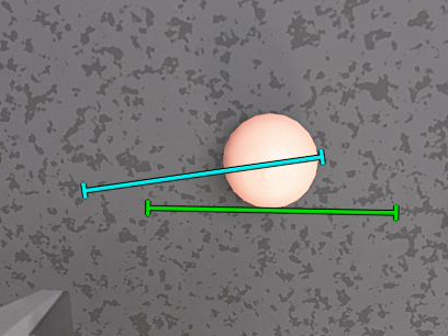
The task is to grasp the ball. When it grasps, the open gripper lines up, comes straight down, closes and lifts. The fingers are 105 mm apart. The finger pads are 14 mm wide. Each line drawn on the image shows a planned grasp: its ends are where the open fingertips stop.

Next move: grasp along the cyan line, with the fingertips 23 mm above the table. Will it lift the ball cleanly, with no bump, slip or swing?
Yes
